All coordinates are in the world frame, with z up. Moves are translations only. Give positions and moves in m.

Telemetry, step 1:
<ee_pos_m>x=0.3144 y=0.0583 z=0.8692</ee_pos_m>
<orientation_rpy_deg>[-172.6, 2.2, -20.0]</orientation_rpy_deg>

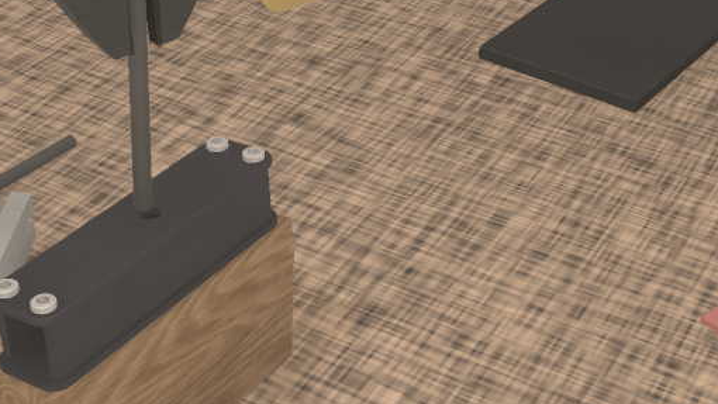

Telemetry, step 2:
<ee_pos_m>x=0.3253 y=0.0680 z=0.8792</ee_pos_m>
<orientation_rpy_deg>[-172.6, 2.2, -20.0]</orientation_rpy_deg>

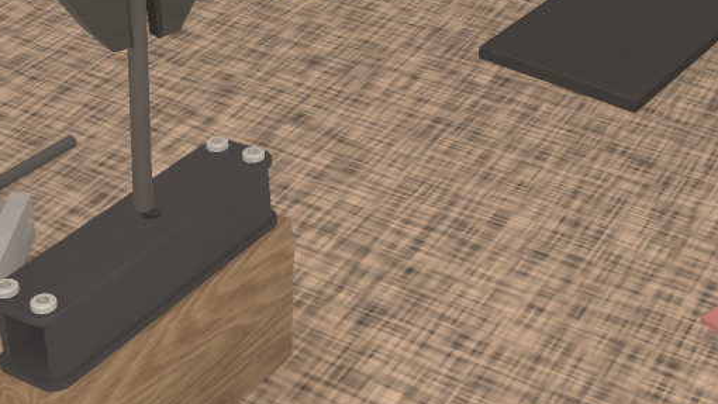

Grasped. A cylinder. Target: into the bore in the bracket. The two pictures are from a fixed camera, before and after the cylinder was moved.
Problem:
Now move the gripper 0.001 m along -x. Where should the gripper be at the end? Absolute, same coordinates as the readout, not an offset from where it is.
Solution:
x=0.3243 y=0.0680 z=0.8792
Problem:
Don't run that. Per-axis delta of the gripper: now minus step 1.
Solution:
x=0.0109 y=0.0097 z=0.0100
